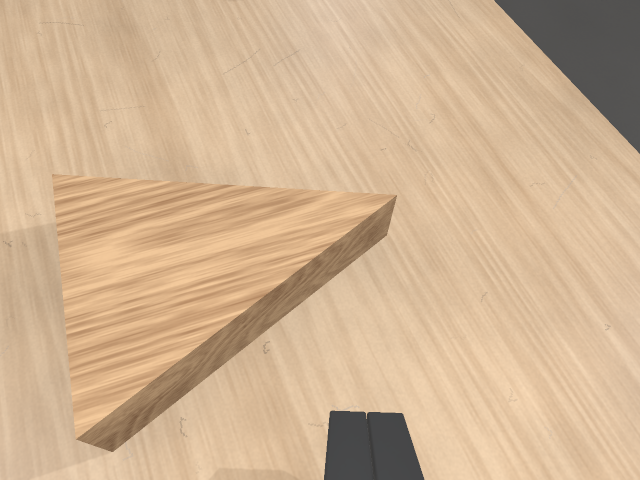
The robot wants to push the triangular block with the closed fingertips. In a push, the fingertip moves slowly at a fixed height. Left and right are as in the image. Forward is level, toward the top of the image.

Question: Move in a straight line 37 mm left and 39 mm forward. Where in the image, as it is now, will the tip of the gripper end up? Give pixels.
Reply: [205, 284]

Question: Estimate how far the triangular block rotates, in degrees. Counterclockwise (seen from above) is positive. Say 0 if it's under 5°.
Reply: 0
